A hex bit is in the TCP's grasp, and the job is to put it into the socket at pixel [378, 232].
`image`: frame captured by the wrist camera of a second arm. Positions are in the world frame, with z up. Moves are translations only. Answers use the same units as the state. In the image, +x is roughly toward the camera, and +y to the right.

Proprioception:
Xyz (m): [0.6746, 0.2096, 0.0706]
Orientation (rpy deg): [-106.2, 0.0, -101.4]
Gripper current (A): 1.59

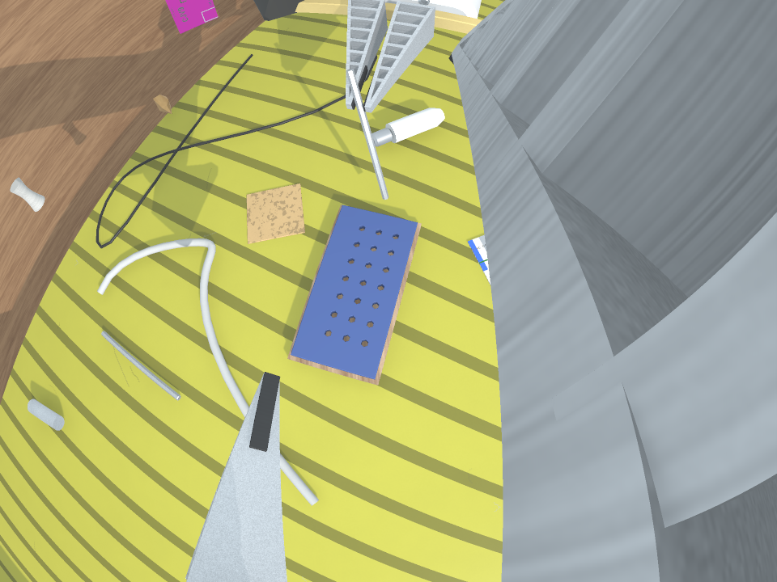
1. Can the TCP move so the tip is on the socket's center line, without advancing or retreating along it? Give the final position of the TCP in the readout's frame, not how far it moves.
[0.6916, 0.2067, 0.0706]
